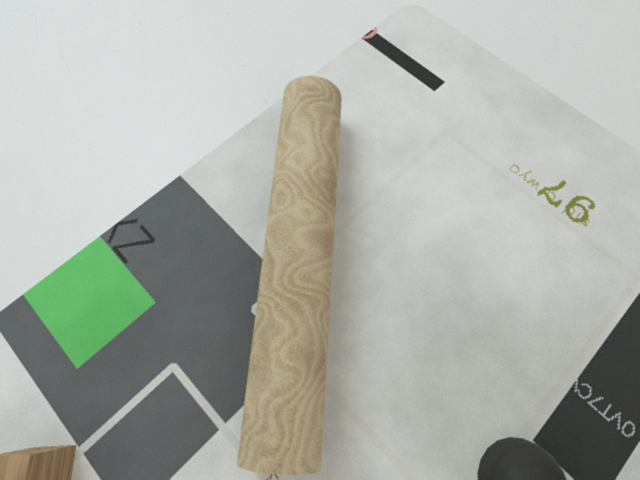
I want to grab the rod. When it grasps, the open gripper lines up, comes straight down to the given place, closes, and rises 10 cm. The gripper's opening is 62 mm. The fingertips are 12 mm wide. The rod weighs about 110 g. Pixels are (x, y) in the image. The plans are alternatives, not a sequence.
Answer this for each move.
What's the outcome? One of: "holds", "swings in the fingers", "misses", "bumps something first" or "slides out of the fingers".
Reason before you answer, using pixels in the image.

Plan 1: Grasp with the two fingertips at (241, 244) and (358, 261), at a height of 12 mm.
Way in: clear.
The fingers overlap it by 23 mm from their tips.
Width at the pads: 35 mm
Once gripped, the pads press on it about 5° from head-on.
Weight: about 110 g
Center of mass: (298, 249), 0 mm horizontally from the middle of where it's gripped
The pads can hold that.
Answer: holds

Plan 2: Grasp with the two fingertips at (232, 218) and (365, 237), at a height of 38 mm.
Way in: clear.
Between the pads: nothing. They close 3 mm short of it.
Answer: misses

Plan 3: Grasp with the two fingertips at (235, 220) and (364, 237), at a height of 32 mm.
Way in: clear.
The fingers overlap it by 3 mm from their tips.
They meet a corner or a slope.
That's too steep for friction to hold.
Answer: slides out of the fingers

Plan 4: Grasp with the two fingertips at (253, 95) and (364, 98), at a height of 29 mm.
Way in: clear.
The fingers overlap it by 6 mm from their tips.
They meet a corner or a slope.
That's too steep for friction to hold.
Answer: slides out of the fingers

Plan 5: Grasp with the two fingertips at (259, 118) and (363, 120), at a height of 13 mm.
Way in: clear.
The fingers overlap it by 22 mm from their tips.
Width at the pads: 34 mm
Once gripped, the pads press on it head-on.
Weight: about 110 g
Center of mass: (298, 249), 84 mm horizontally from the middle of where it's gripped
The pads can hold that.
Answer: holds

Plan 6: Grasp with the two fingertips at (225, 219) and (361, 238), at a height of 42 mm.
Way in: clear.
Between the pads: nothing. They close 7 mm short of it.
Answer: misses
